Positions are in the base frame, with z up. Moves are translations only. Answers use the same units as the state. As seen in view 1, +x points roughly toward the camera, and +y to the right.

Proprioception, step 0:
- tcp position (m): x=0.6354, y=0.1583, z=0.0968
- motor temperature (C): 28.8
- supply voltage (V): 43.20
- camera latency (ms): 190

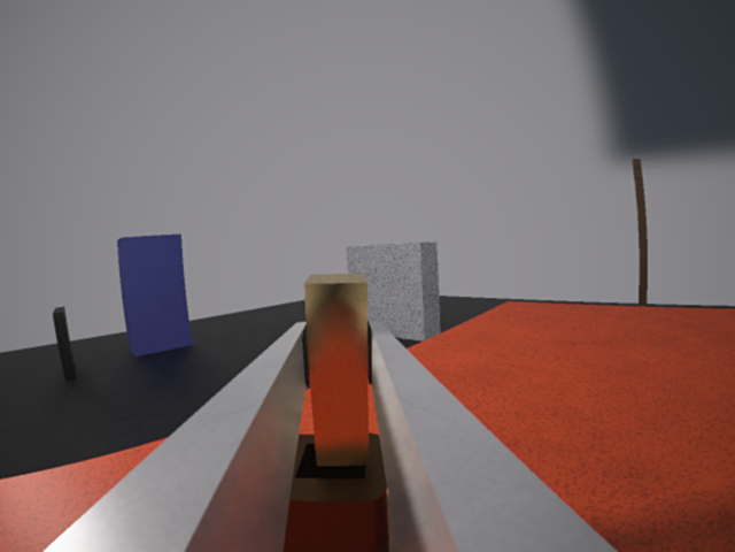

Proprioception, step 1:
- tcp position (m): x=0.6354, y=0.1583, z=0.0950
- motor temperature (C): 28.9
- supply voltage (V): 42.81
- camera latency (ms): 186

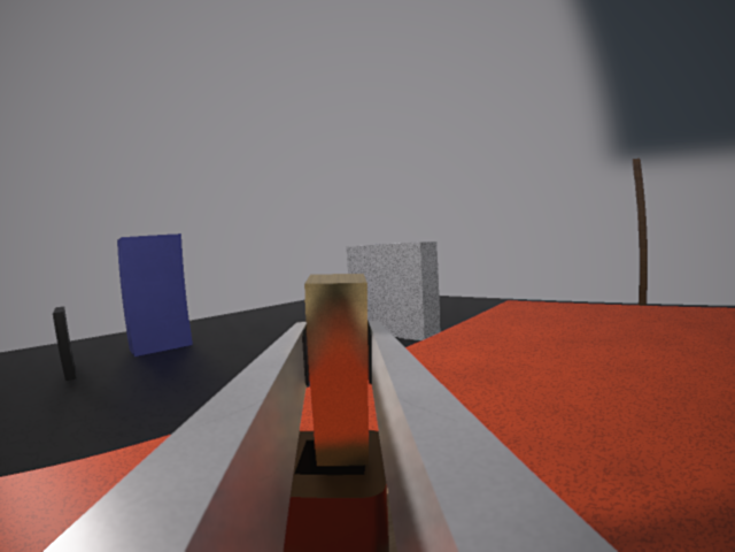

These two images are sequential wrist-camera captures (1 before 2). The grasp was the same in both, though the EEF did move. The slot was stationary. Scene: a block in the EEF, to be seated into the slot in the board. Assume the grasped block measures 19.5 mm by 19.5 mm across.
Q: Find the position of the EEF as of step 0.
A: x=0.6354, y=0.1583, z=0.0968

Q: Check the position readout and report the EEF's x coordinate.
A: 0.6354
